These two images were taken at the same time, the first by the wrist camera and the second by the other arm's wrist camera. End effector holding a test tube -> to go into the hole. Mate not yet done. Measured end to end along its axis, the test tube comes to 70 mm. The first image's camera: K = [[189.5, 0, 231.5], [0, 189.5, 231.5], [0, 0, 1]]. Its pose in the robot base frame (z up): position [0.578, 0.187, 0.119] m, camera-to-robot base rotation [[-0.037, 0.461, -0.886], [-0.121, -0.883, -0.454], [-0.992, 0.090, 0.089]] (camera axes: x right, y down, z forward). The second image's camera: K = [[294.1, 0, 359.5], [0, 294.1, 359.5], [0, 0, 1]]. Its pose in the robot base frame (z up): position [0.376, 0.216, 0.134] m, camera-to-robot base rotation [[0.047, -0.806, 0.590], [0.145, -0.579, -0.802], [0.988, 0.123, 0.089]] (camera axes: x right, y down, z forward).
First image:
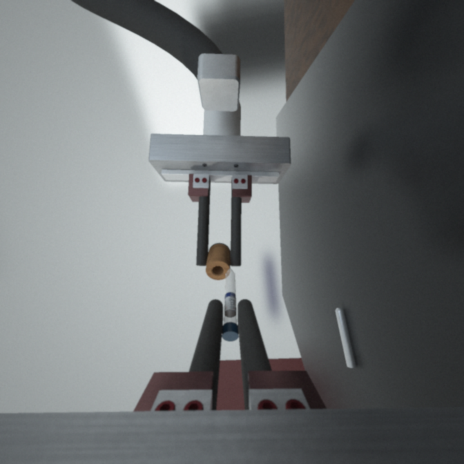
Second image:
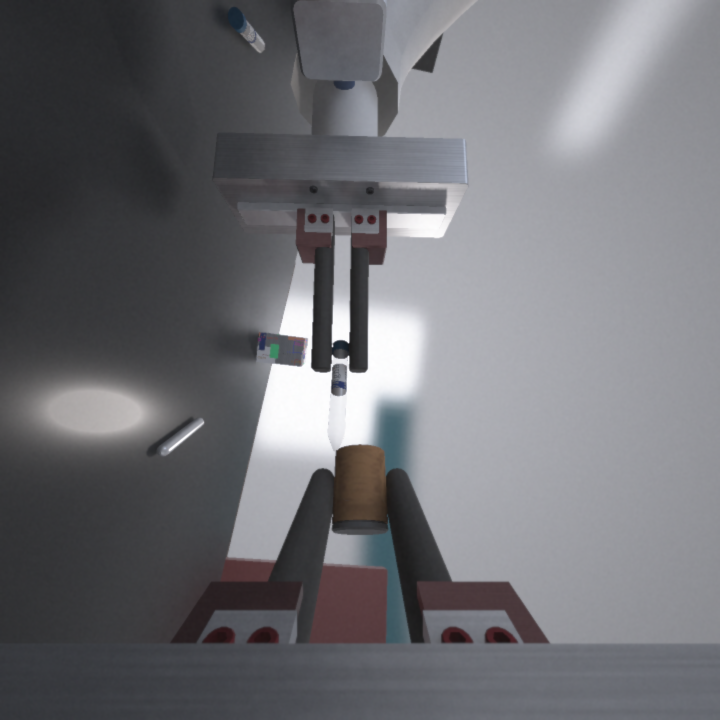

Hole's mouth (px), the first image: [217, 270]
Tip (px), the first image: [230, 269]
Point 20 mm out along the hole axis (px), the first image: [216, 284]
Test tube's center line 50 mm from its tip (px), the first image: [230, 311]
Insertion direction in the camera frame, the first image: [-0.01, -0.46, 0.89]
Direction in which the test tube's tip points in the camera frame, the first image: [-0.01, -0.48, 0.88]
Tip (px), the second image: [335, 450]
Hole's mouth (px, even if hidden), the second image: [360, 452]
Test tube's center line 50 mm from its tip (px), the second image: [339, 370]
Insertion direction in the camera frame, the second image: [0.00, 0.81, -0.59]
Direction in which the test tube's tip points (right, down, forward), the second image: [0.00, 0.79, -0.61]
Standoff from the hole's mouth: 0.2 mm
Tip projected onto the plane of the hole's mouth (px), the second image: [335, 451]
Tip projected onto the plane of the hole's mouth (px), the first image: [230, 269]

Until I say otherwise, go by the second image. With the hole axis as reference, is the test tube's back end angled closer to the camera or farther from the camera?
Farther

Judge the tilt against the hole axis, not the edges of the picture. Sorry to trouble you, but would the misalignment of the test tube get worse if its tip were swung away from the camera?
No

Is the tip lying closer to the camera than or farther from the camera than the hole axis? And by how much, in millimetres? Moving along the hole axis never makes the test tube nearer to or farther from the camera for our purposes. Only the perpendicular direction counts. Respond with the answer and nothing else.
Closer, 1.9 mm
